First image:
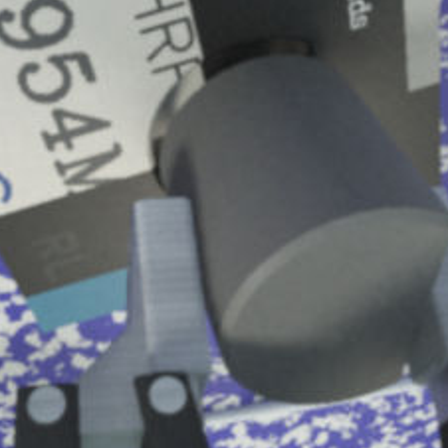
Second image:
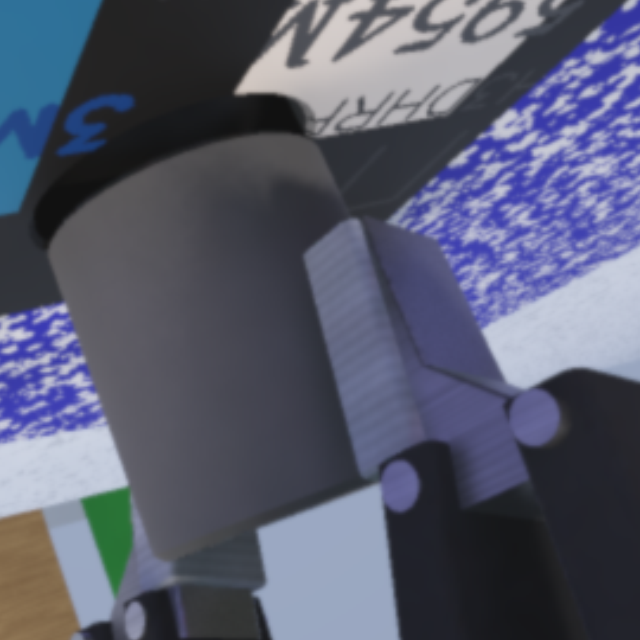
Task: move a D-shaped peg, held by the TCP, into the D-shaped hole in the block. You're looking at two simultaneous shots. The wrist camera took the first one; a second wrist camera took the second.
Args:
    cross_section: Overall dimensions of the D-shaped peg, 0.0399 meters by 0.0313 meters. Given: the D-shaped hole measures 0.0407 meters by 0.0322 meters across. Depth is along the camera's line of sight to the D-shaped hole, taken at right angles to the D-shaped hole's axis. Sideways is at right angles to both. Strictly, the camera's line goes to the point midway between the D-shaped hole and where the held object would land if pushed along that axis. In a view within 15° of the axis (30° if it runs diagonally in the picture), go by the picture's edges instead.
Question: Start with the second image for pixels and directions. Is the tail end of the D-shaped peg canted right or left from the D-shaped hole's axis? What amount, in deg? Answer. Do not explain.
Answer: Left, 1.2°
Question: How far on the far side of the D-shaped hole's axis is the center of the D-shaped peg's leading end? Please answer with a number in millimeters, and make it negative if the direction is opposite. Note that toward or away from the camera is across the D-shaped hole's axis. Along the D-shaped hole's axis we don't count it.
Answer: 0.0
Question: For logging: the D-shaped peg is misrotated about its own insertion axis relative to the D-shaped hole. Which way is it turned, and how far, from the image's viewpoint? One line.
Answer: clockwise 16.6 degrees
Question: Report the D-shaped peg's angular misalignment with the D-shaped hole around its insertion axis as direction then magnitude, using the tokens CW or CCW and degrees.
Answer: CW 16.6
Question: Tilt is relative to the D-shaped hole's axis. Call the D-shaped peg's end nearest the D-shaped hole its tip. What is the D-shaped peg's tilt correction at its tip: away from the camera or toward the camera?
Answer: The tip needs 1.8° away from the camera.
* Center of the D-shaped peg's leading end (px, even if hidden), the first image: (263, 146)
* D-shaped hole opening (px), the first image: (258, 136)
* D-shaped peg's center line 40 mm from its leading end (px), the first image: (348, 303)
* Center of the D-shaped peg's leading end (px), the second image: (182, 204)
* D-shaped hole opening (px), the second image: (174, 185)
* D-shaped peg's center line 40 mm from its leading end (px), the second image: (295, 482)
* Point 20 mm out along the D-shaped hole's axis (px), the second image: (229, 313)
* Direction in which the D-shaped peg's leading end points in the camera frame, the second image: [-0.33, -0.89, 0.31]
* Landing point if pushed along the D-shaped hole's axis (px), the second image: (173, 185)
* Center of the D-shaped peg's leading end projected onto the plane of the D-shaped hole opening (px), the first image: (258, 136)
